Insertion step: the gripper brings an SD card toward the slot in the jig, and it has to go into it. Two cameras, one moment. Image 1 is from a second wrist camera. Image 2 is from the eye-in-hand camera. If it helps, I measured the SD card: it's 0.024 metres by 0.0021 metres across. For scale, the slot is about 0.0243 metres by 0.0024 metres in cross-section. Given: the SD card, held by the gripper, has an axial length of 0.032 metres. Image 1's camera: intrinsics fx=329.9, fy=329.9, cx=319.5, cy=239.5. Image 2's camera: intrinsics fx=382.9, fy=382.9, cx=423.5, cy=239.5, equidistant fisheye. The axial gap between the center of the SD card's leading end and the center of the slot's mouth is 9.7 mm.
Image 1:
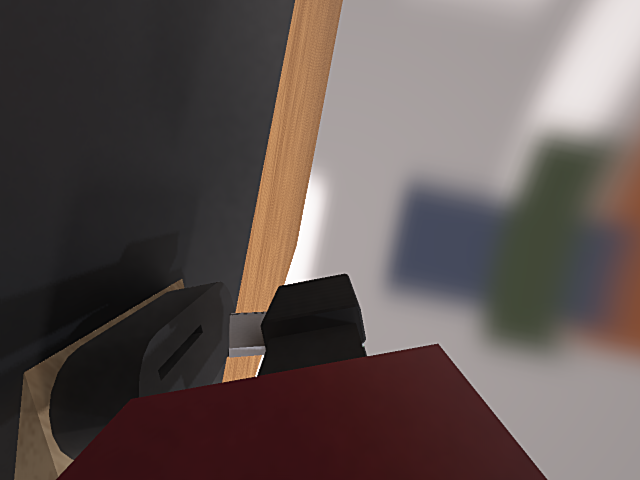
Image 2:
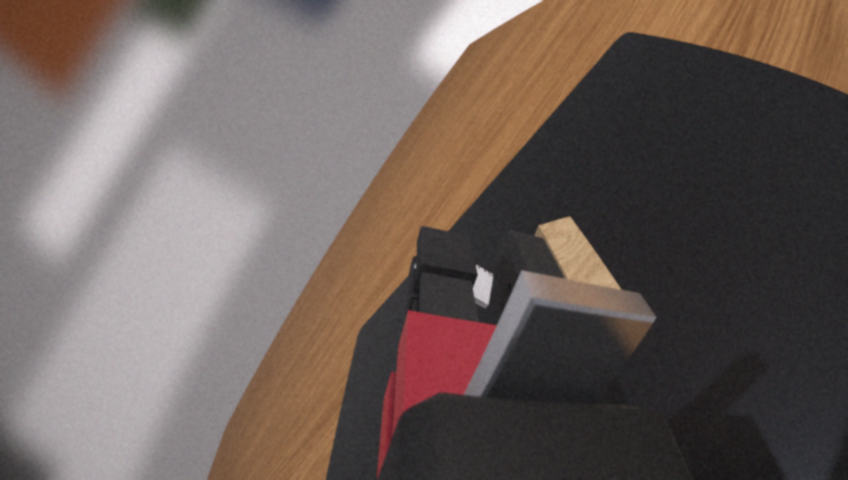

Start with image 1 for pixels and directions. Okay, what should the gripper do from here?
Tilt the SD card's rear end 7 deg toward the top of the picture and 18 deg to the near side, pivoting on its leading end. Shift the SD card 1.8 mm toward the bottom of the picture and 4.6 mm to the near side. Then slide it straight in.

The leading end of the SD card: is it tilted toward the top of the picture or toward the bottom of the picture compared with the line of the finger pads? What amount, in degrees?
up, 13 deg

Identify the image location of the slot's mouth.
[183, 348]

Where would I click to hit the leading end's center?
[229, 332]

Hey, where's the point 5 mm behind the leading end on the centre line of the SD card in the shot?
[249, 331]

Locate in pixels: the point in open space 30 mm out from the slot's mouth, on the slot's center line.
[306, 325]

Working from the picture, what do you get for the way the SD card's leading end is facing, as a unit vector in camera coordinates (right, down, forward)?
[-0.97, -0.01, -0.25]

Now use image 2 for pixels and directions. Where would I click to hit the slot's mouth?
[513, 301]

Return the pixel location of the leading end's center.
[489, 290]

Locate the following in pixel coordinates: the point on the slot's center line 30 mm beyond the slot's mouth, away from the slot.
[442, 289]

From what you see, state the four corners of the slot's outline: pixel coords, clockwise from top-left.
[509, 282], [520, 319], [518, 323], [507, 286]

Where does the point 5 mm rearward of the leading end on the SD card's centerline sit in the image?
[479, 284]

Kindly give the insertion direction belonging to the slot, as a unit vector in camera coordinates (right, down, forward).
[0.97, 0.20, 0.11]

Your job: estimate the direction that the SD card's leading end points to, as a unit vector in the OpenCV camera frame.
[0.87, 0.50, -0.01]

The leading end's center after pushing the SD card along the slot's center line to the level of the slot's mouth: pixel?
[511, 294]

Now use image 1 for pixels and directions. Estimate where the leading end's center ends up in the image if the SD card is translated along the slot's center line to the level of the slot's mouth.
[191, 339]

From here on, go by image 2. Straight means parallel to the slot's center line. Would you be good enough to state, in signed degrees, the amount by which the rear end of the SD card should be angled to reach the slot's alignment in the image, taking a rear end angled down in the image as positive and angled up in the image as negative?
+19°

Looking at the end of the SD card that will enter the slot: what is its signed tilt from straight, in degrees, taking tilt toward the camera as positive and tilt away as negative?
5°
